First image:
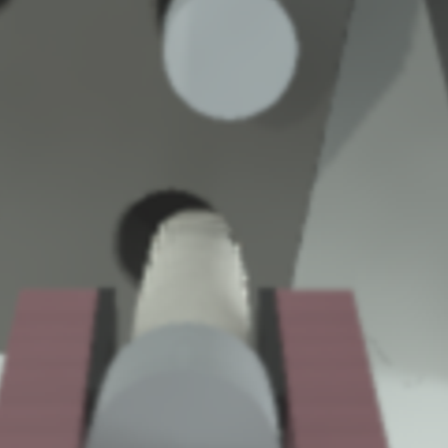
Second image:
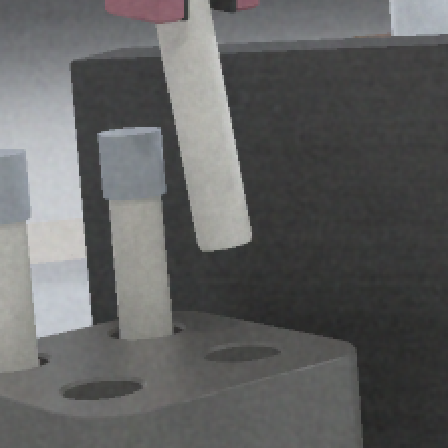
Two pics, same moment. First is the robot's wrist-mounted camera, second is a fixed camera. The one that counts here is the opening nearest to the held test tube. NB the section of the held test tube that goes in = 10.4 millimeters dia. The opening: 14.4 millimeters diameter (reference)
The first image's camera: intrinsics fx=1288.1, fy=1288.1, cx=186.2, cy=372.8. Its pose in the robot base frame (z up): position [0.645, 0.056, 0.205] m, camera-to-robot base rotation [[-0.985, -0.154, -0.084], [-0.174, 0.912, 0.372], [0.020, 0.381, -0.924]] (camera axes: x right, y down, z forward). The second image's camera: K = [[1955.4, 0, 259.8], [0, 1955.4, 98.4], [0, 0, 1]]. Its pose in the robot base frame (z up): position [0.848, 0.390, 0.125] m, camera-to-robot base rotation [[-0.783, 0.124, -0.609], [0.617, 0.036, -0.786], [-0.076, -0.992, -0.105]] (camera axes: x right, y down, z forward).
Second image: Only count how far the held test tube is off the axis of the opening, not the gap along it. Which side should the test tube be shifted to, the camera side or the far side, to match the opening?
The camera side, 5.2 mm.
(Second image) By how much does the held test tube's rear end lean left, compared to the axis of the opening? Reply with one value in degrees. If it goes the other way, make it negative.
6
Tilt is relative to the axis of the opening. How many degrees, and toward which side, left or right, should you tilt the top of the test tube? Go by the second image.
6 degrees, right
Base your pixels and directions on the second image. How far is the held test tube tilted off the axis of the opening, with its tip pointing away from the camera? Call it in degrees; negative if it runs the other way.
-3
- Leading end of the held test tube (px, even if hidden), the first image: (196, 252)
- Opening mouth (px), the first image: (171, 243)
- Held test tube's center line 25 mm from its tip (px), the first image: (193, 300)
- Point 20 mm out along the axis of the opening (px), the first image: (172, 292)
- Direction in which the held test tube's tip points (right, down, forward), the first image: [0.02, -0.28, 0.96]
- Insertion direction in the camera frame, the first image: [-0.02, -0.38, 0.92]
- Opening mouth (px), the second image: (241, 351)
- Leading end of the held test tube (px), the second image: (225, 245)
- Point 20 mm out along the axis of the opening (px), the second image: (233, 245)
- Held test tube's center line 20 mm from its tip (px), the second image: (206, 140)
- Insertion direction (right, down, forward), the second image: [0.08, 0.99, 0.10]
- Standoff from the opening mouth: 19.2 mm
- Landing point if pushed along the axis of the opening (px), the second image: (233, 345)
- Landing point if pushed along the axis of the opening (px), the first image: (192, 209)
